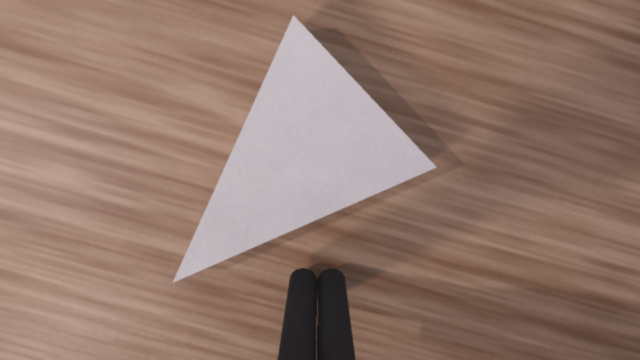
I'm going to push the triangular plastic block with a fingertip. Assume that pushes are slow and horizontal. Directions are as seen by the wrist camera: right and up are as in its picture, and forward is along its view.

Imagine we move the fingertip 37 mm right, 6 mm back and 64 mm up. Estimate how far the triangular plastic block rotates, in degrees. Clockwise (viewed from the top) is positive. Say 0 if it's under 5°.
-25

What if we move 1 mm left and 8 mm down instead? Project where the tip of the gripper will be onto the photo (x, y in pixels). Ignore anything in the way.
(315, 305)
